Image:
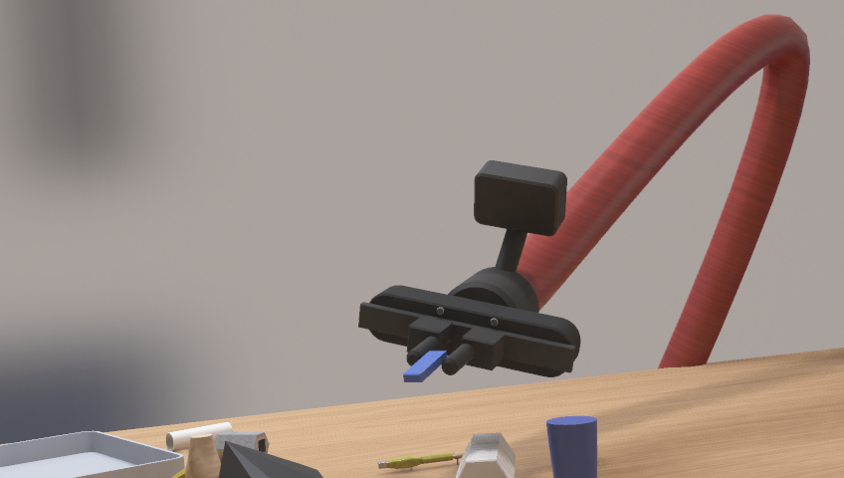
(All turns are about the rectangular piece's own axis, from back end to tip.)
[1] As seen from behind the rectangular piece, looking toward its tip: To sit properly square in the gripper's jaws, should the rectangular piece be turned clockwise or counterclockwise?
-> Counterclockwise
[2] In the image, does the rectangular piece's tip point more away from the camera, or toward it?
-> Toward
